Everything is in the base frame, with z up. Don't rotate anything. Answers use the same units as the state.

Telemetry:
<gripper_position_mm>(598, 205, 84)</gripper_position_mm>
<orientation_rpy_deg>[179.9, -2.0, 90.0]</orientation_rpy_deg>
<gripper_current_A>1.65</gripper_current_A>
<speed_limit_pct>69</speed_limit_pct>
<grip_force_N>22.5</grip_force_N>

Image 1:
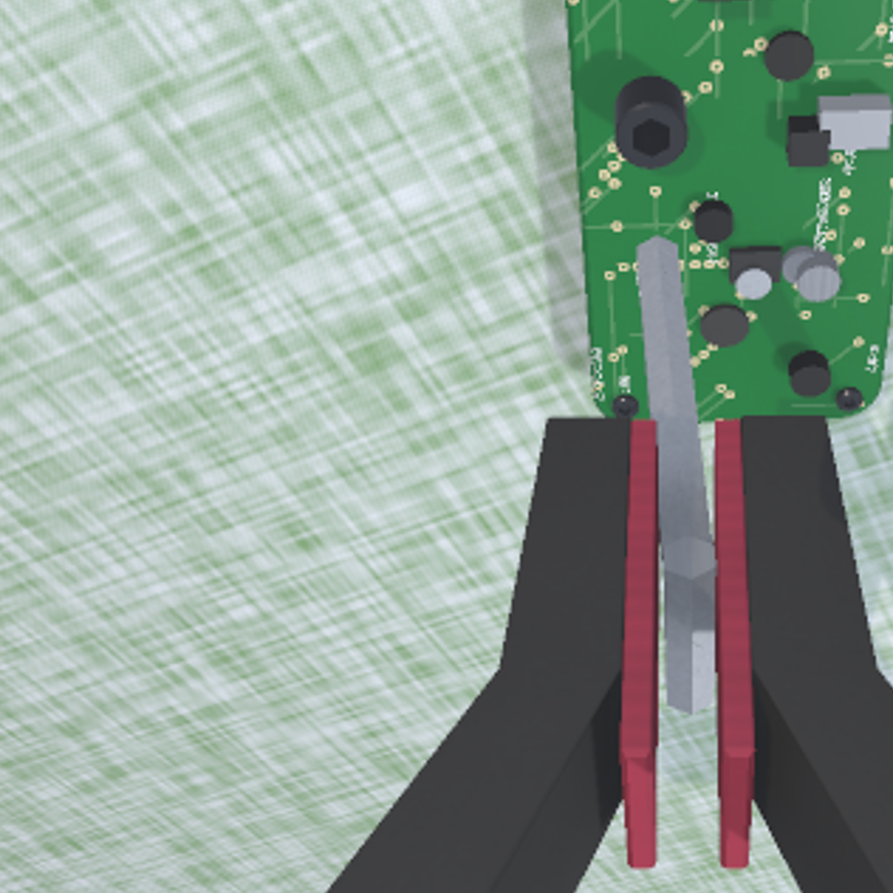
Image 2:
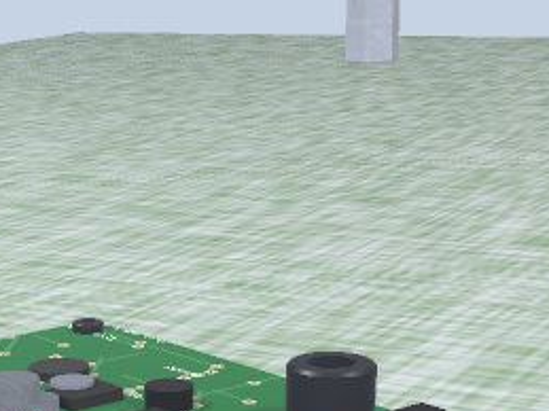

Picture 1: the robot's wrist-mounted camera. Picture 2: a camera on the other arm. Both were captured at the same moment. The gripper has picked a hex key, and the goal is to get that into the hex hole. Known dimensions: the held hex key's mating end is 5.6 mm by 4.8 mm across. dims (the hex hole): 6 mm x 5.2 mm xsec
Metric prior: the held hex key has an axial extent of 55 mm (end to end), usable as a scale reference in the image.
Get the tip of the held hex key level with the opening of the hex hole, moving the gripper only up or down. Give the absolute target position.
(598, 205, 51)
